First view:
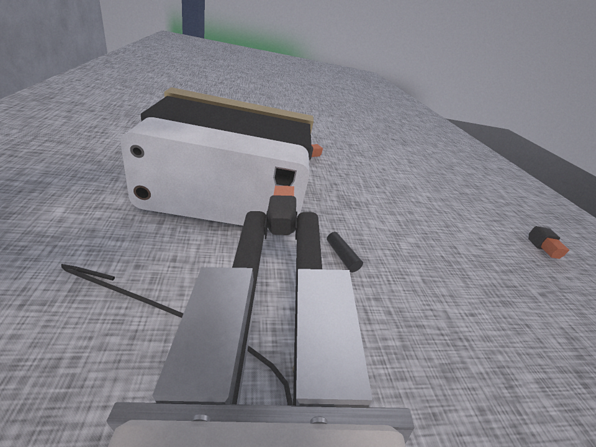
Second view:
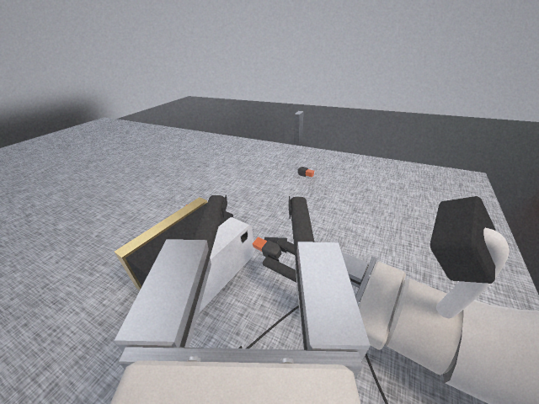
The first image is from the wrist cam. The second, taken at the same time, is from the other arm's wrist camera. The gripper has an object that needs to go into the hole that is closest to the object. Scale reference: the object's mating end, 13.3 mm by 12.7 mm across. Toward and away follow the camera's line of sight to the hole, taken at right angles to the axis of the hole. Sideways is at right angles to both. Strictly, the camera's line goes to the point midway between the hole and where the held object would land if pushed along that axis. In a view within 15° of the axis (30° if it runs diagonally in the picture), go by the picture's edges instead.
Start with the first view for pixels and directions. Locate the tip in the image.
(284, 193)
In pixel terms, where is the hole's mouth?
(284, 177)
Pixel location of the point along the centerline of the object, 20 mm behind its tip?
(282, 209)
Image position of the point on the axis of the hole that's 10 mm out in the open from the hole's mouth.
(283, 184)
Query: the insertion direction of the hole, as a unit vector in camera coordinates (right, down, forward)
[0.02, -0.58, 0.81]
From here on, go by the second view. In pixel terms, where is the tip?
(255, 242)
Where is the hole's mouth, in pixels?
(244, 237)
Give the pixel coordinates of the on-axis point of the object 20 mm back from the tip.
(267, 248)
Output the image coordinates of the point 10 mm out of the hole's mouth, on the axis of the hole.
(250, 239)
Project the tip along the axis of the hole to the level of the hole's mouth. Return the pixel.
(245, 237)
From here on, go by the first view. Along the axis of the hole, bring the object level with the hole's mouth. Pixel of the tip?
(286, 181)
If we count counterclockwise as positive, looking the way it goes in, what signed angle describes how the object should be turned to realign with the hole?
-10°
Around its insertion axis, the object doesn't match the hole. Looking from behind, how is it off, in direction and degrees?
Counter-clockwise by 10°
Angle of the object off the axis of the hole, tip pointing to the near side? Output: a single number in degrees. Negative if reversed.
1
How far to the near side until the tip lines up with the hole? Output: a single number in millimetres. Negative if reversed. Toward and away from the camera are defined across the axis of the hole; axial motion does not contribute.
3
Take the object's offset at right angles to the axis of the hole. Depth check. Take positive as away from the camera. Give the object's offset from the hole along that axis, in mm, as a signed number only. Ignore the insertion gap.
+3
